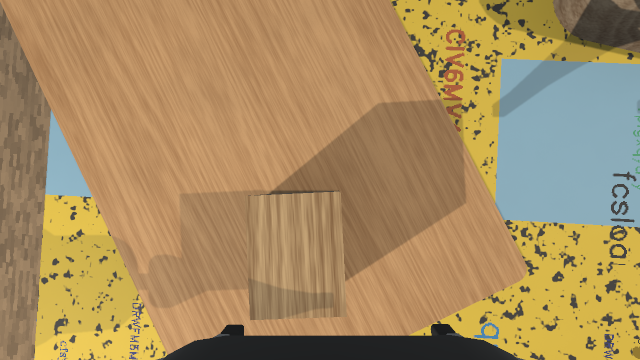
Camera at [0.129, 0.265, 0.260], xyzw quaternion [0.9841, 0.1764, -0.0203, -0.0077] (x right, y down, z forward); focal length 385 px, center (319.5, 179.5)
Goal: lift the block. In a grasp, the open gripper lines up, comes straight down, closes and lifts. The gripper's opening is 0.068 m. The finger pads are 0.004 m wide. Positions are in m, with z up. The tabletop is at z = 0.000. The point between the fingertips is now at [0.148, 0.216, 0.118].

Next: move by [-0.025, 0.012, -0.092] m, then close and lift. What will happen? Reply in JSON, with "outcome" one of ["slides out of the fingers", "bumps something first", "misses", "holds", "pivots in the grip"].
{"outcome": "holds"}

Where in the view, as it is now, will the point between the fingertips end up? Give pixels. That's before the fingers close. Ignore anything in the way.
[304, 243]

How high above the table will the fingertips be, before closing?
0.026 m

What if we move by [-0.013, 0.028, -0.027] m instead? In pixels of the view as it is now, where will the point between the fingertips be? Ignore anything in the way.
[329, 238]

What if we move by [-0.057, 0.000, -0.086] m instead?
[246, 244]

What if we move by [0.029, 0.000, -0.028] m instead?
[398, 333]
